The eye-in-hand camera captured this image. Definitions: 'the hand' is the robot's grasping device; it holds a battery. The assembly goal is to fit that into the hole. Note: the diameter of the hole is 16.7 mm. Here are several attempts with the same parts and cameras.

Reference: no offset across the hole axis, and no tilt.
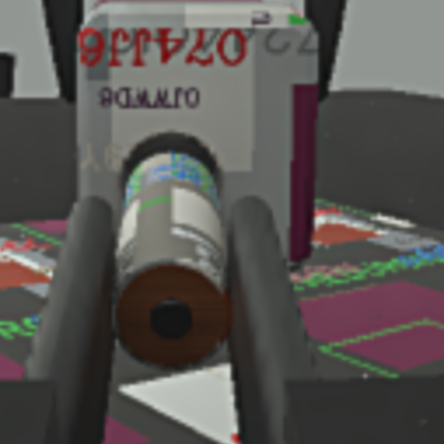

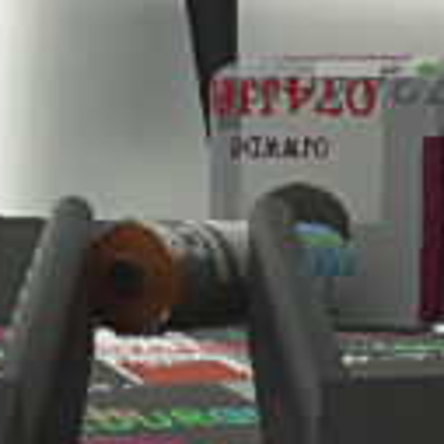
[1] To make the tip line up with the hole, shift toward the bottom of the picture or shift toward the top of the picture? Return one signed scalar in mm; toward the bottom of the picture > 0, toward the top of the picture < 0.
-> -3.8

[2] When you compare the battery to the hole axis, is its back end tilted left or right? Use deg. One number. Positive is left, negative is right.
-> 18.5

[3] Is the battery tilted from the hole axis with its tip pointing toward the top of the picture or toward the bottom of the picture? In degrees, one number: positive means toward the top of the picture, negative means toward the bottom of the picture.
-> -9.7

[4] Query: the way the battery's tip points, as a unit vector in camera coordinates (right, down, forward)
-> [0.54, 0.15, 0.83]

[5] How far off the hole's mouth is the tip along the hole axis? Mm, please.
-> Unclear when looking along the axis: probably 0 to 11 mm. A side view would help.

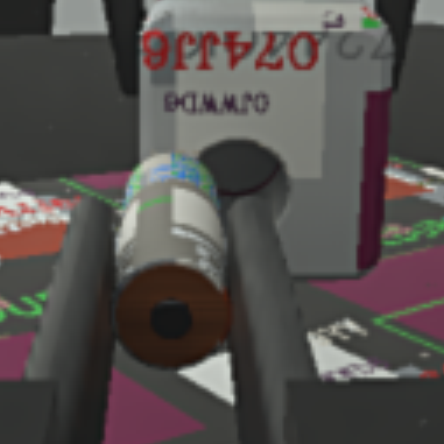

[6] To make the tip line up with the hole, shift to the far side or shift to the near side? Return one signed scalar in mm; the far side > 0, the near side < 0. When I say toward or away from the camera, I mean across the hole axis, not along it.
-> -0.8

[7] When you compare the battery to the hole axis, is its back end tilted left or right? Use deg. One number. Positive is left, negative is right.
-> -2.0

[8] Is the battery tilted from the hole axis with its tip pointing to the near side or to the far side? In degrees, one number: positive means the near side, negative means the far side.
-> -4.2

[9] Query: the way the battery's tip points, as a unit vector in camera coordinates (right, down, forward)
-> [0.00, -0.15, 0.99]

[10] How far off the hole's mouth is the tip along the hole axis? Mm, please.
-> 0.7 mm

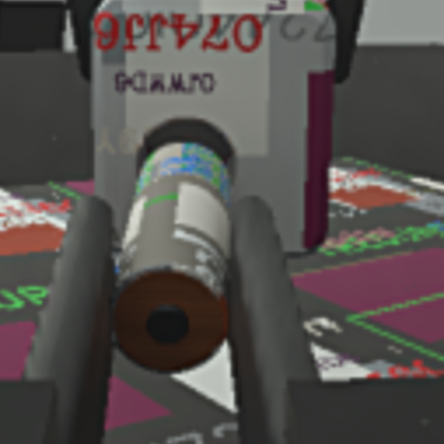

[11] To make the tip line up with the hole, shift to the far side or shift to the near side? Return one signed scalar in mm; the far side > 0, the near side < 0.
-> -0.3

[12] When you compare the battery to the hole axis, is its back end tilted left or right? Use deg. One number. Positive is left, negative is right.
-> 0.0

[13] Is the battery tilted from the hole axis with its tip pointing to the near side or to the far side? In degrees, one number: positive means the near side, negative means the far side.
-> 0.0

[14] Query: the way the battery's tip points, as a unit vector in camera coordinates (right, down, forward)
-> [0.05, -0.20, 0.98]

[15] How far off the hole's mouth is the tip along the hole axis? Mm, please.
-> 7.8 mm

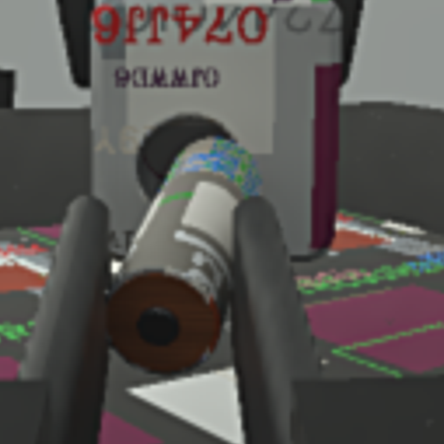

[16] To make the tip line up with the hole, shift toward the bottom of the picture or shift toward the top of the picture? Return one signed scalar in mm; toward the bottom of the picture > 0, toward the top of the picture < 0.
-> -1.7

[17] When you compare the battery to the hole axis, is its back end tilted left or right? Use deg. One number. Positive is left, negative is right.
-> 9.8

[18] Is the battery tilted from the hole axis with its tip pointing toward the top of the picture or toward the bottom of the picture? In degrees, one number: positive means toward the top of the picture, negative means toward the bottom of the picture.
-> 5.1

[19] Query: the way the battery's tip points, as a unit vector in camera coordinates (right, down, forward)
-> [0.17, -0.22, 0.96]

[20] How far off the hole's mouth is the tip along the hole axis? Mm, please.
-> Unclear when looking along the axis: probably 0 to 4 mm. A side view would help.

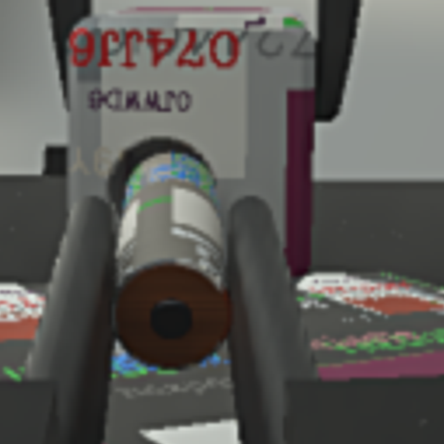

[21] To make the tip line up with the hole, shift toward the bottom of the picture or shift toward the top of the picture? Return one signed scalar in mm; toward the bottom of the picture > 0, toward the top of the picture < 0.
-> -0.5

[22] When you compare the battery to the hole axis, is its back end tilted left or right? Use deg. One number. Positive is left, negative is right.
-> -5.8

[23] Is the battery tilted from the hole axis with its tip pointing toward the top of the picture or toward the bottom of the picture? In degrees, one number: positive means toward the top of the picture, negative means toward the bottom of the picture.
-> 5.3

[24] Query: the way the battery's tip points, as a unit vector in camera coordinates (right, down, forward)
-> [0.00, -0.15, 0.99]

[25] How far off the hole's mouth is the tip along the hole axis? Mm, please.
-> Unclear when looking along the axis: probably 0 to 3 mm. A side view would help.

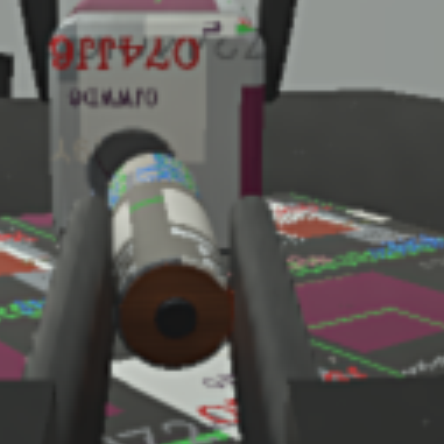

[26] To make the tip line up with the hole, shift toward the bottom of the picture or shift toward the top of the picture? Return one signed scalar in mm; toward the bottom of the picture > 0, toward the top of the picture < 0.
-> 4.4

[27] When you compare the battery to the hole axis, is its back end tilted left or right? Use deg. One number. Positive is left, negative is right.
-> -3.9

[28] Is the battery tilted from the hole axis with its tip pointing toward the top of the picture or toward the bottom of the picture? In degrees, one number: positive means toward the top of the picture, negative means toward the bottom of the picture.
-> -0.2

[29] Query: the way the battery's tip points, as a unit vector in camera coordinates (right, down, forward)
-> [-0.07, -0.15, 0.99]

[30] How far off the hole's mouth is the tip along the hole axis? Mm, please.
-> 29.7 mm

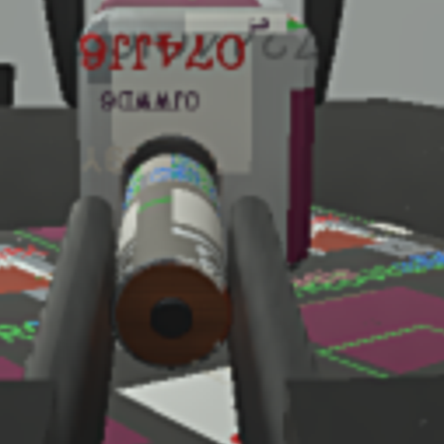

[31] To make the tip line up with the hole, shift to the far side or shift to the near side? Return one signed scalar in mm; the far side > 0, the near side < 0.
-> 0.9

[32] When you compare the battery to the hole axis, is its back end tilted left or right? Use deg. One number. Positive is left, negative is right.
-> 0.0

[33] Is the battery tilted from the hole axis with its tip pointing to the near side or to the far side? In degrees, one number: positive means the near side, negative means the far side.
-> 0.0

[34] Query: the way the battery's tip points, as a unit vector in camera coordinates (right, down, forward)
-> [0.00, -0.15, 0.99]

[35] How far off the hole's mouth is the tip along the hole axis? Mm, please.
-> 10.3 mm
